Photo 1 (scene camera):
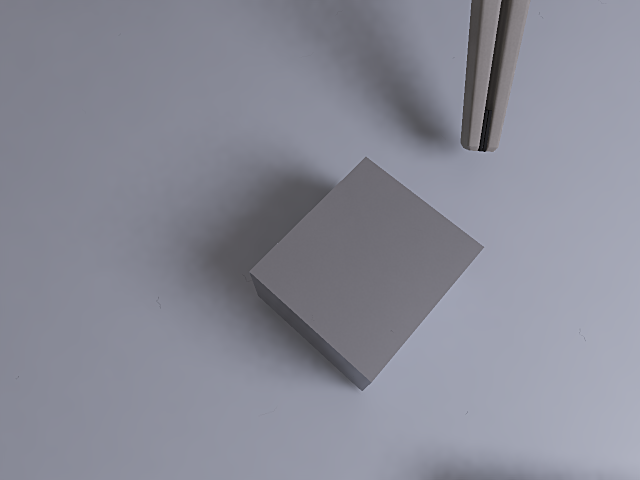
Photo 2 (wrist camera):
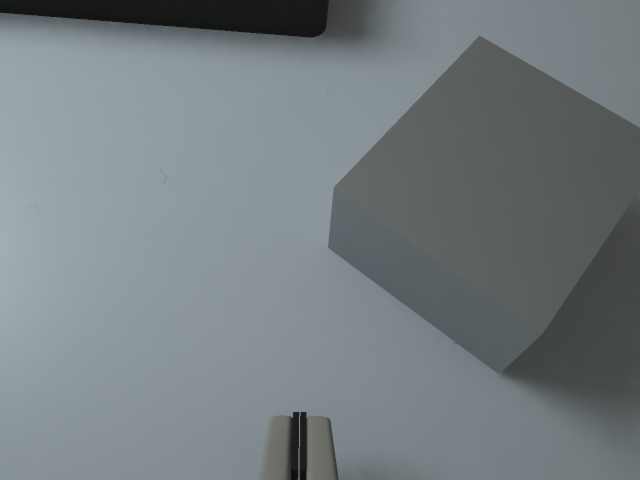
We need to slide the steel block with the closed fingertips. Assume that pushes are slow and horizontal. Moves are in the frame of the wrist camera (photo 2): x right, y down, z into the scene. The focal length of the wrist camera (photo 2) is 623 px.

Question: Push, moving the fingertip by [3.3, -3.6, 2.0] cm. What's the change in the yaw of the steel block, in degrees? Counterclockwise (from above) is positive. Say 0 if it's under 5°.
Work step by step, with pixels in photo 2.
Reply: The push goes from [299, 435] to [441, 256].
In photo 2, it goes mostly up.
The center of mass is at [488, 199]. Projected to the push's height, it's at [486, 203].
The push's line passes through the center of mass.
Pushing up, through the center of mass, slides it with almost no turn.
Answer: 0
